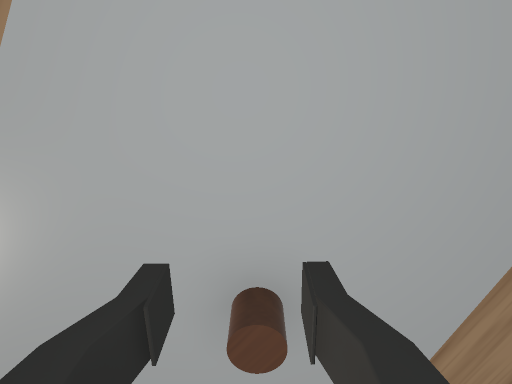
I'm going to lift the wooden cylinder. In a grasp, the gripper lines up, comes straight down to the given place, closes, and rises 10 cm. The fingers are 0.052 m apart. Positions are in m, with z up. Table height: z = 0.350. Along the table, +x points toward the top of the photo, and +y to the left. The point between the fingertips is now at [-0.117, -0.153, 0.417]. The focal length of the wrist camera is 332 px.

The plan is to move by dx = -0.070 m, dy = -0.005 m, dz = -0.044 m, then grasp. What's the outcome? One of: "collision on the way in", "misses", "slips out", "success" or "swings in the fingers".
success

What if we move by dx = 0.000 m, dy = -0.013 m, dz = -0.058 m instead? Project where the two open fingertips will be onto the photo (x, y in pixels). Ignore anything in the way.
[219, 227] and [311, 226]

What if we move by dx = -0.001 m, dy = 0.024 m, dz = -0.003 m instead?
[116, 287] and [242, 286]

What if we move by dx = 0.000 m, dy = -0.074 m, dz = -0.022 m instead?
[342, 261] and [454, 259]

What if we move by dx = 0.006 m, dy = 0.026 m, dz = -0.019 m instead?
[125, 251] and [240, 249]
